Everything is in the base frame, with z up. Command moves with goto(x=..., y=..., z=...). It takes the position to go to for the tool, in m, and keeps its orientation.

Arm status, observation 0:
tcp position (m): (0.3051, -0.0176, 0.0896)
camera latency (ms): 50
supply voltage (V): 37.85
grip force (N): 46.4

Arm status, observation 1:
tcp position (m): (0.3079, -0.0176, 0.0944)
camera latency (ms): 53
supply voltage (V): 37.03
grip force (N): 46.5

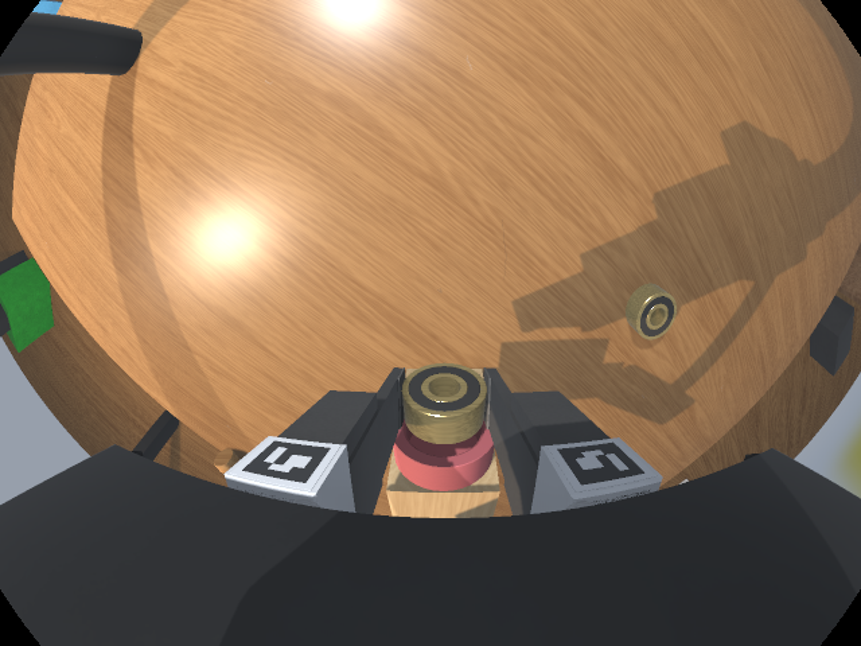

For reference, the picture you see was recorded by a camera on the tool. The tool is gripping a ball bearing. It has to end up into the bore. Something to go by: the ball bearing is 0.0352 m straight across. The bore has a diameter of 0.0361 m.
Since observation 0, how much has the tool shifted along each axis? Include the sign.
(0.0028, 0.0000, 0.0048)
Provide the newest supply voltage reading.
37.03 V
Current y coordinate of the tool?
-0.0176 m
